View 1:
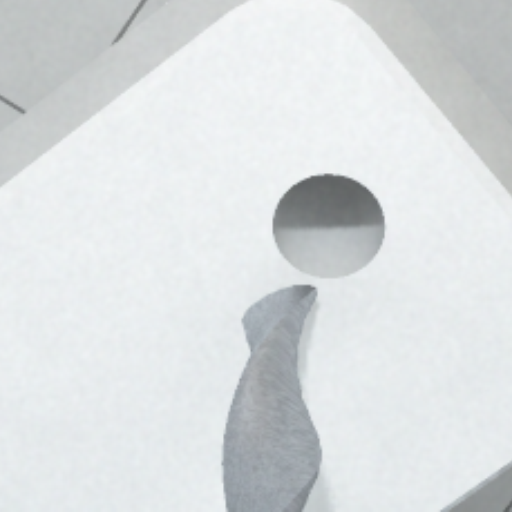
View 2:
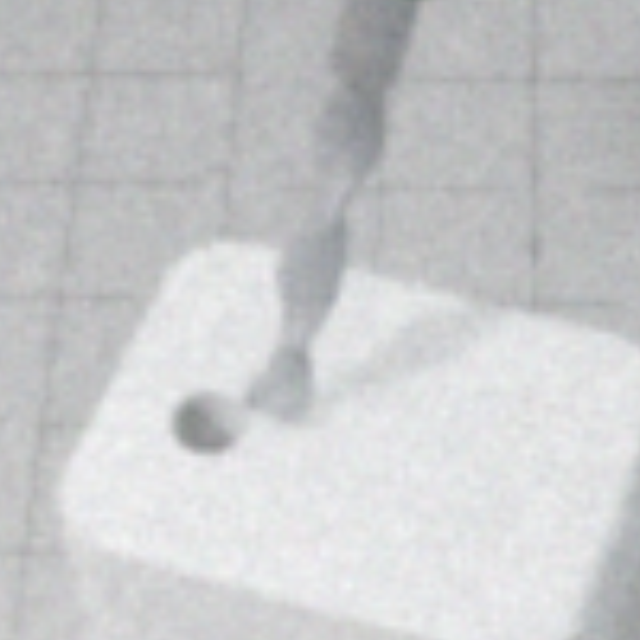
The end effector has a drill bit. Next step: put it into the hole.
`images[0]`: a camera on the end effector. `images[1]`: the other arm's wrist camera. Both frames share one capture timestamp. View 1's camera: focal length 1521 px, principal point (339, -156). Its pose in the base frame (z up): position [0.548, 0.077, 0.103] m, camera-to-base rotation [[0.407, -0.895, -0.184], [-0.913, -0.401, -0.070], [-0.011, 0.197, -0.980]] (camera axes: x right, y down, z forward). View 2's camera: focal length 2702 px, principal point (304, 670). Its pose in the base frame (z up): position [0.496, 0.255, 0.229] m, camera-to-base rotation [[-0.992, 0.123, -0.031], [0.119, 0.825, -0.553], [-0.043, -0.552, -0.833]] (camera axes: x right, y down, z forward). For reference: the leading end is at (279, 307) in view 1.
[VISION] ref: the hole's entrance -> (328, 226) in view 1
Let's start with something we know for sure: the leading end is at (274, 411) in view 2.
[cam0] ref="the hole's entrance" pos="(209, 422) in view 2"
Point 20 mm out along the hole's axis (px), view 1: (323, 348)
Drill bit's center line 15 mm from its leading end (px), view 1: (272, 451)
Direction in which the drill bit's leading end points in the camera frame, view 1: [0.00, -0.47, 0.88]
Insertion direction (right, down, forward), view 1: [0.01, -0.20, 0.98]
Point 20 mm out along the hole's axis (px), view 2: (196, 308)
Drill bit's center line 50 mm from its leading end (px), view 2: (367, 55)
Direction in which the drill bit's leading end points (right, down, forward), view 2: [-0.20, 0.66, 0.72]
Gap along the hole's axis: 2.0 mm
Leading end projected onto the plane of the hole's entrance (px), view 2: (275, 422)
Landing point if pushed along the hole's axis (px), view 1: (280, 295)

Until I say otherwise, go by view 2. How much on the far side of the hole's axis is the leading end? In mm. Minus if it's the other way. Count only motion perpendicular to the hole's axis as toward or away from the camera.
-1.0

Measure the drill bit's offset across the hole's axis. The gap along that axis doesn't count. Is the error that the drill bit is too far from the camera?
No

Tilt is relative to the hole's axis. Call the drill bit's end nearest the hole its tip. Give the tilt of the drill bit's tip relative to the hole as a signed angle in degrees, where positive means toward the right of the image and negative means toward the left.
-15°

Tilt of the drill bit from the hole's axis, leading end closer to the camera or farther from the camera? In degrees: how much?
Closer, 8°

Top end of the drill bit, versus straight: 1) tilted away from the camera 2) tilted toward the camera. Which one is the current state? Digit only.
1

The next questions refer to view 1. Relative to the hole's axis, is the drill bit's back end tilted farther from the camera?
Yes

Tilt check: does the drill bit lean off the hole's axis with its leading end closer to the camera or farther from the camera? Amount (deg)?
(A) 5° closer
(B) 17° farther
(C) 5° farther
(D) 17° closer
D
